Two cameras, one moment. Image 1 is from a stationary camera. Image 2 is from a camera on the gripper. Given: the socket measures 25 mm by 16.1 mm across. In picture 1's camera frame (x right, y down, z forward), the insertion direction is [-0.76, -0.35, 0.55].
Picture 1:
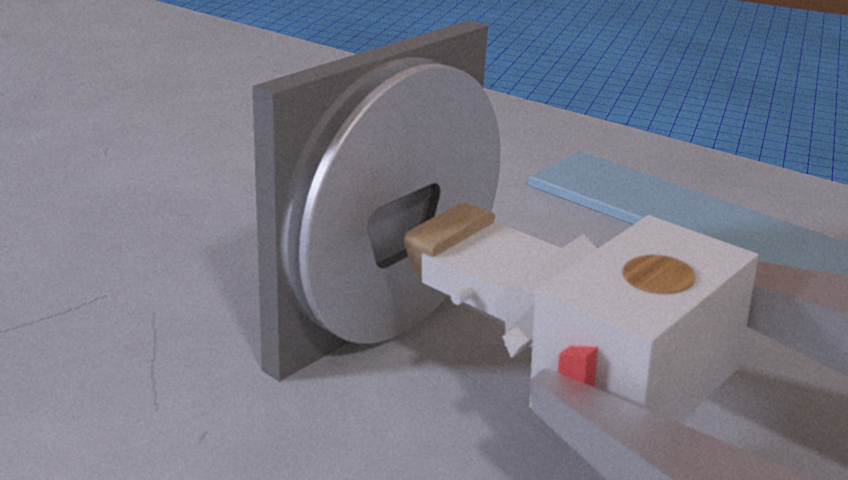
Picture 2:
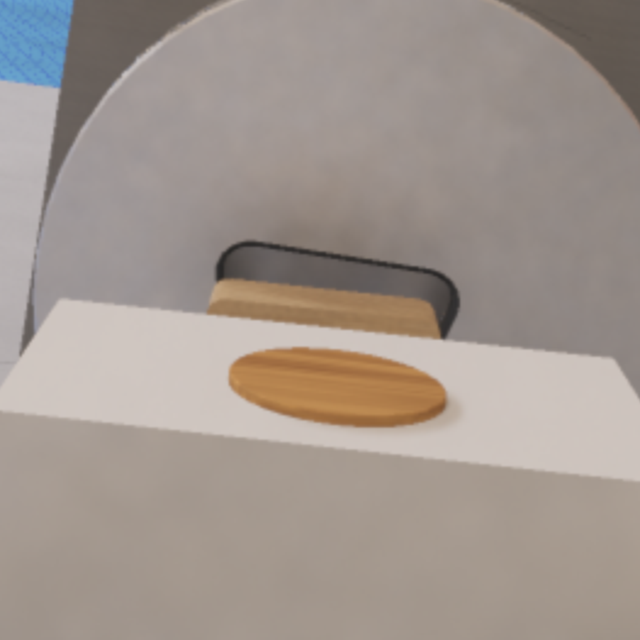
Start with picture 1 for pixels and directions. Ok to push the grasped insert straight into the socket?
Not yet. Swing the grasped insert's tail end 2.1° farther from the camera, pivoting on its tip. Roll it 3.3° clockwise, as seen from its tail end. Shift the grasped insert 2.1 mm farther from the camera. Then push it straight in.
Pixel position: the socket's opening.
(404, 227)
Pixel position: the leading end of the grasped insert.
(434, 240)
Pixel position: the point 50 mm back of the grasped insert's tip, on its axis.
(614, 318)
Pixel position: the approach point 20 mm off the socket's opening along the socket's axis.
(468, 256)
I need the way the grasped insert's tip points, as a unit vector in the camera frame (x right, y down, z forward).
[-0.75, -0.33, 0.58]
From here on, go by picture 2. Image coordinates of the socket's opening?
(330, 335)
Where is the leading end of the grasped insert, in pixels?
(318, 352)
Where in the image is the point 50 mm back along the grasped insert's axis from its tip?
(315, 552)
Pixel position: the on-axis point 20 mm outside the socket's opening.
(334, 398)
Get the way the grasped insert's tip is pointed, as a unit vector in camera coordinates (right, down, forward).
[0.03, 0.00, 1.00]
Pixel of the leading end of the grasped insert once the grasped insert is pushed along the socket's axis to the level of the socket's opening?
(316, 321)
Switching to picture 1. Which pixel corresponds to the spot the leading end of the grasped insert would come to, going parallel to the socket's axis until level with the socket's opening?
(400, 225)
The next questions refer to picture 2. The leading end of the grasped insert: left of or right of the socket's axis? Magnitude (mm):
left, 1.3 mm
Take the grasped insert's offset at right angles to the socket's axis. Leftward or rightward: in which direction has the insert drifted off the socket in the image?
Leftward
